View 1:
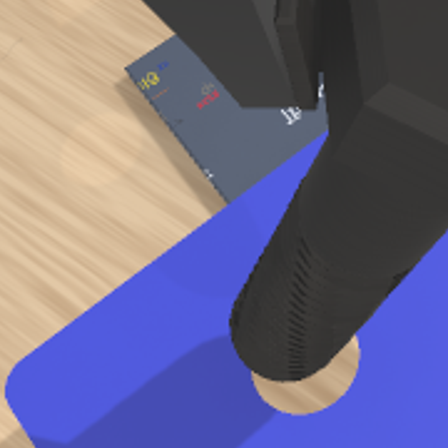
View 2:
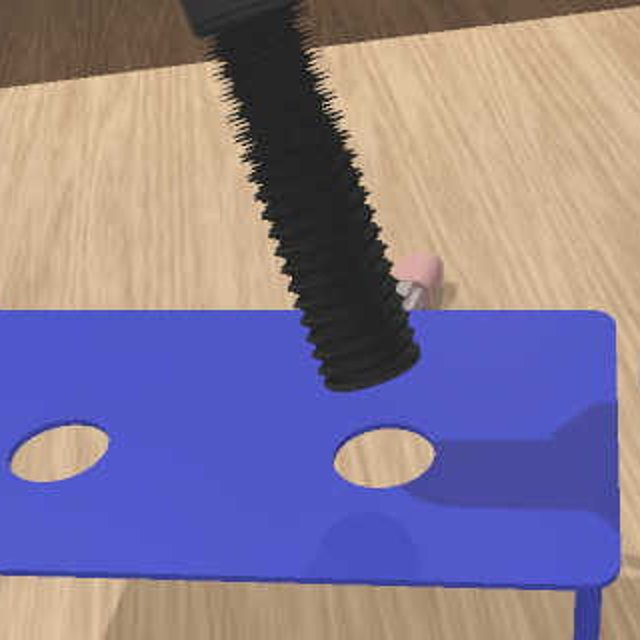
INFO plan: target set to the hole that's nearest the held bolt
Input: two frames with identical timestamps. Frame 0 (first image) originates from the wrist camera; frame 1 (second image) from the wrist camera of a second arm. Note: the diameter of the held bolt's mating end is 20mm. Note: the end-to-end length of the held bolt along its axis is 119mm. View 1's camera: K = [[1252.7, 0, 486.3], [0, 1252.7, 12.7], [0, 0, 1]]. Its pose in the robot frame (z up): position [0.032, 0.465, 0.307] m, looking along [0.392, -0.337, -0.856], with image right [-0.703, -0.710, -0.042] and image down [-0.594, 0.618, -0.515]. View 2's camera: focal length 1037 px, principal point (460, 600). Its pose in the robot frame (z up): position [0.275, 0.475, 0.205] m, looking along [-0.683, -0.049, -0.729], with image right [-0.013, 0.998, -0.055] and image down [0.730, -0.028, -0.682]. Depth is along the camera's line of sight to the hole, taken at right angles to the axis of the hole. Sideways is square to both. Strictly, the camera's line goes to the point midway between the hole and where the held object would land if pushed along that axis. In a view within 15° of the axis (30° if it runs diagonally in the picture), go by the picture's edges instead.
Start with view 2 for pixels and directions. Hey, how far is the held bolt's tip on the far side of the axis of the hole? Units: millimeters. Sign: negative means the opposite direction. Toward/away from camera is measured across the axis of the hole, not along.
0

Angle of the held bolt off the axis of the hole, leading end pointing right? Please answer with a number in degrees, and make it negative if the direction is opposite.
11

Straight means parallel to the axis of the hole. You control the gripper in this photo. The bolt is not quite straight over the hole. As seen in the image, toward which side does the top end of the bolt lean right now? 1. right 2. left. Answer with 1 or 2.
2

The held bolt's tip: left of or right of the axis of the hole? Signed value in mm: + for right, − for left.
0

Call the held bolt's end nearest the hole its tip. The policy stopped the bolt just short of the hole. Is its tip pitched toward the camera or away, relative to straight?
Its tip is pitched toward the camera.

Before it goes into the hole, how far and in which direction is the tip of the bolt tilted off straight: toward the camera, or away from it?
18° toward the camera

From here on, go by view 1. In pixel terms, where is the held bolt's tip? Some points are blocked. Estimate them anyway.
(285, 327)

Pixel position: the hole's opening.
(304, 358)

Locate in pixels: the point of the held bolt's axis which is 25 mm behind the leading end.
(314, 286)

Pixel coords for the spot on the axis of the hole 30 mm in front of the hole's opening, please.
(274, 308)

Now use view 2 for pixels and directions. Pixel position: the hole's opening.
(383, 454)

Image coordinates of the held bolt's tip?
(373, 371)

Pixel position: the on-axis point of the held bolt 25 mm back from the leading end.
(327, 240)

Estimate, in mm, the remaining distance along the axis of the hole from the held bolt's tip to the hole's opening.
20 mm

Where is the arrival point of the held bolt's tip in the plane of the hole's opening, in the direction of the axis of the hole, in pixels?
(384, 454)

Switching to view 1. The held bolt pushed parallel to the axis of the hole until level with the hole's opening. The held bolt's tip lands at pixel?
(304, 359)
